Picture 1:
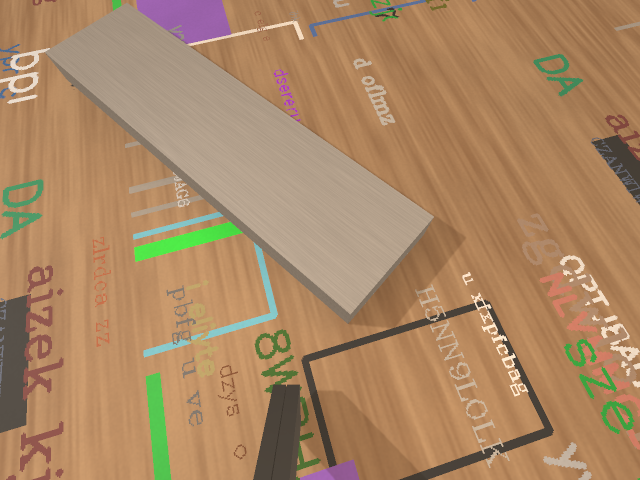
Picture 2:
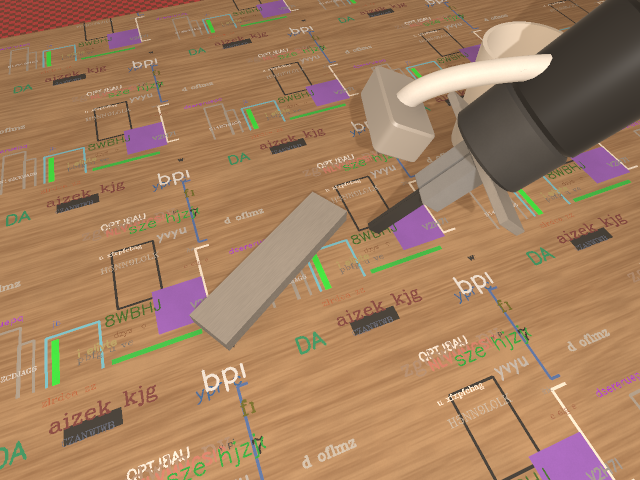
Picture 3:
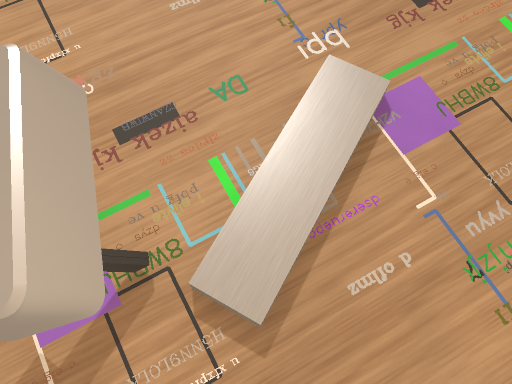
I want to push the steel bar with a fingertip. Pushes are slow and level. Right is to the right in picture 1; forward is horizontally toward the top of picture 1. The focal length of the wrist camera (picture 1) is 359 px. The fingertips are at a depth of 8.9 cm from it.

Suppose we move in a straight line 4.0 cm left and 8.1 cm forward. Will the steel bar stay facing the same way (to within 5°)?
Yes

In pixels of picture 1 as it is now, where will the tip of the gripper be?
[181, 141]

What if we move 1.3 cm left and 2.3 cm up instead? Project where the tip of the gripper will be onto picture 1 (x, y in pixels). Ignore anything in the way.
[209, 402]

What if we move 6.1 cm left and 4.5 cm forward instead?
[93, 237]
